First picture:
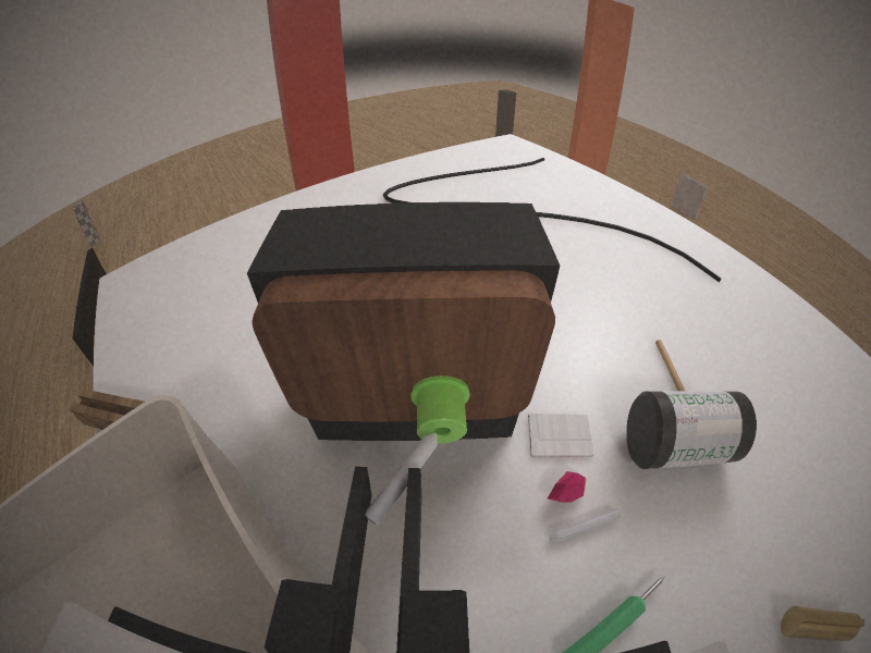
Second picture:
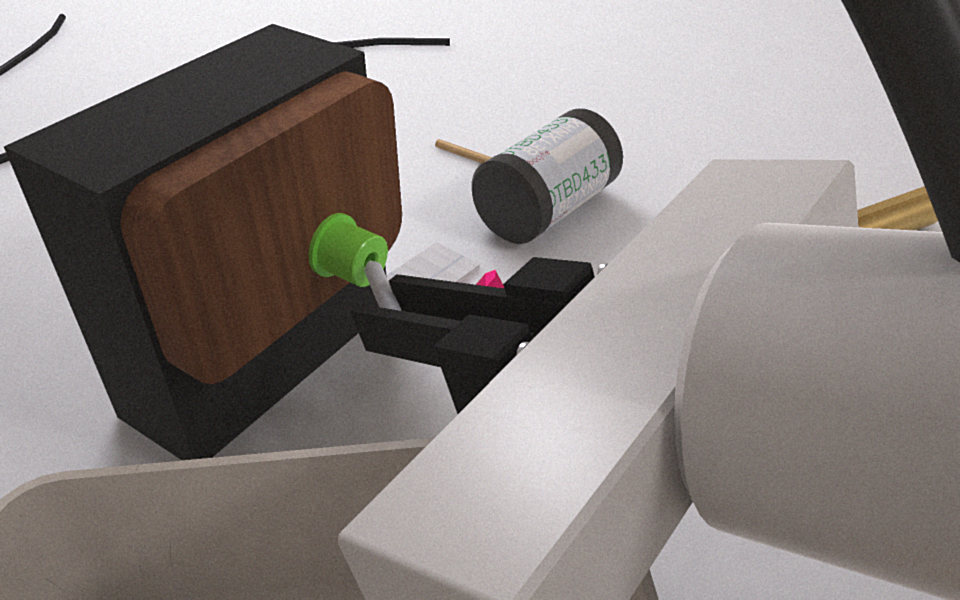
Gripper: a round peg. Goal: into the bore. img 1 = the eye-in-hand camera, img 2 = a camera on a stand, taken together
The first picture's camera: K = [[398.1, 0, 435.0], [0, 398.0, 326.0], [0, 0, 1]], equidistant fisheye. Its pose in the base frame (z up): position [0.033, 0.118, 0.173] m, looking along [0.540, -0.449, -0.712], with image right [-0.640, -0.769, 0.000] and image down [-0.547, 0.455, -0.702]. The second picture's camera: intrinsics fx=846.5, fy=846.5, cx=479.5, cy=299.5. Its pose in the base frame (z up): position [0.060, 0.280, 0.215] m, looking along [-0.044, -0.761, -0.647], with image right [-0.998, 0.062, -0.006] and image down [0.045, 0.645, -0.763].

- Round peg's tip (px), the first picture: [435, 434]
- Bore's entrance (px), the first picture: [441, 432]
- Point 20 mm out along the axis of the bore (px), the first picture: [444, 488]
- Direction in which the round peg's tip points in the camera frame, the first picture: [0.55, -0.62, 0.56]
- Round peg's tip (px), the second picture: [370, 262]
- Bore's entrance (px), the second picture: [371, 262]
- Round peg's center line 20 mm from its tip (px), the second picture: [388, 304]
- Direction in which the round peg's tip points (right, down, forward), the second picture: [-0.35, -0.63, 0.69]
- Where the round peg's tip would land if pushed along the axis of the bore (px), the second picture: [366, 260]
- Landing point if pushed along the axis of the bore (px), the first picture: [435, 429]
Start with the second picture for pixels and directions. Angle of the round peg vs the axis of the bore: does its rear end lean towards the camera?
Yes
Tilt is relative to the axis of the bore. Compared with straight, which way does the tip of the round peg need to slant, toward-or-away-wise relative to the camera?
Toward the camera
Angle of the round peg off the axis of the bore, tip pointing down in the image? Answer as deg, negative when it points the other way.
-26
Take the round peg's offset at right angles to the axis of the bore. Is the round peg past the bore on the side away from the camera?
No
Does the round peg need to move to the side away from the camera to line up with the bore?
Yes
